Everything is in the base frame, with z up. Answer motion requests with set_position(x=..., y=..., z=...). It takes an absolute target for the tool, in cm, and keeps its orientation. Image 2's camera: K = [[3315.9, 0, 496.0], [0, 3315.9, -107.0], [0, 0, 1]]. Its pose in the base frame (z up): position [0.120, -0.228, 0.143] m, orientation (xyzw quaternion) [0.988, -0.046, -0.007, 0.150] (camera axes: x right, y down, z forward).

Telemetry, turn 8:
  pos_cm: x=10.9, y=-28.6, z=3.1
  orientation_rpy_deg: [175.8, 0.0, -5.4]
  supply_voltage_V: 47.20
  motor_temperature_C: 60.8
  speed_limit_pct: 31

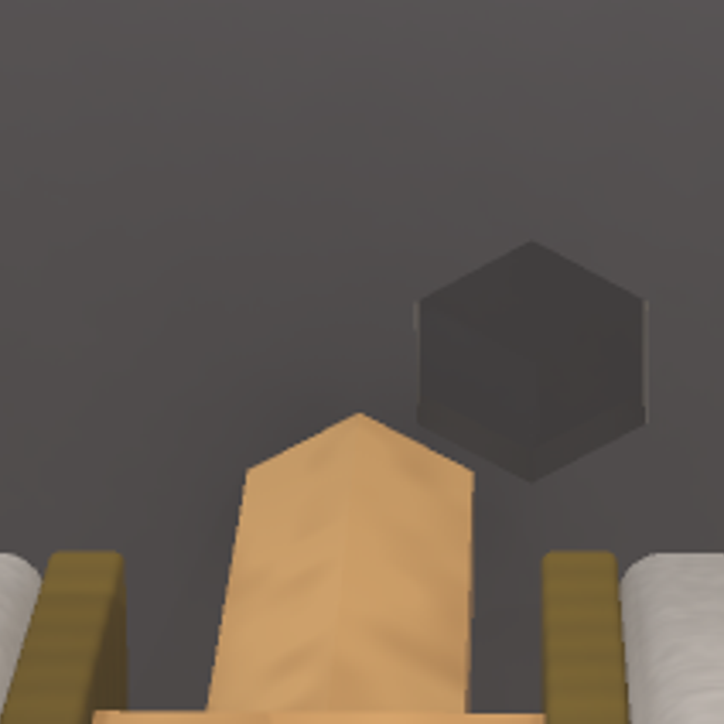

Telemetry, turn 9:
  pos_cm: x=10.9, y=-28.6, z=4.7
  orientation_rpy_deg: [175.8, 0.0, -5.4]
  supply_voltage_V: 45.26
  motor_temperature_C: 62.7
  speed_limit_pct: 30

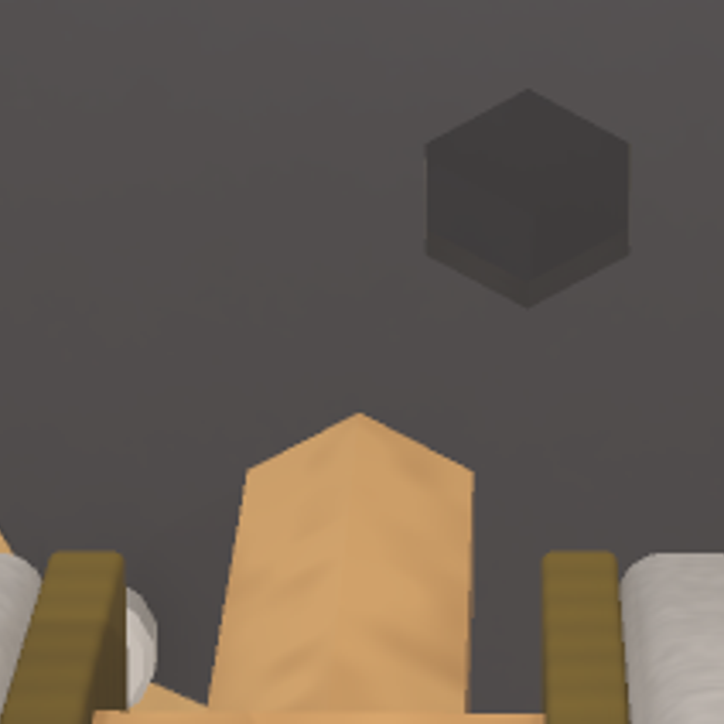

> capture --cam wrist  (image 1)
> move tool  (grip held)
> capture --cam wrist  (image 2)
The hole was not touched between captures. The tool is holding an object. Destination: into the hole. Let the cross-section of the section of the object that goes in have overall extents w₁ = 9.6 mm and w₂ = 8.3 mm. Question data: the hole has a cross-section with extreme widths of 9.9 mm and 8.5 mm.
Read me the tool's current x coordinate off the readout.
10.9 cm

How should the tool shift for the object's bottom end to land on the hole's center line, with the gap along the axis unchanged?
set_position(x=11.6, y=-28.0, z=4.7)

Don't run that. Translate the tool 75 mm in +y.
set_position(x=10.9, y=-21.1, z=4.7)
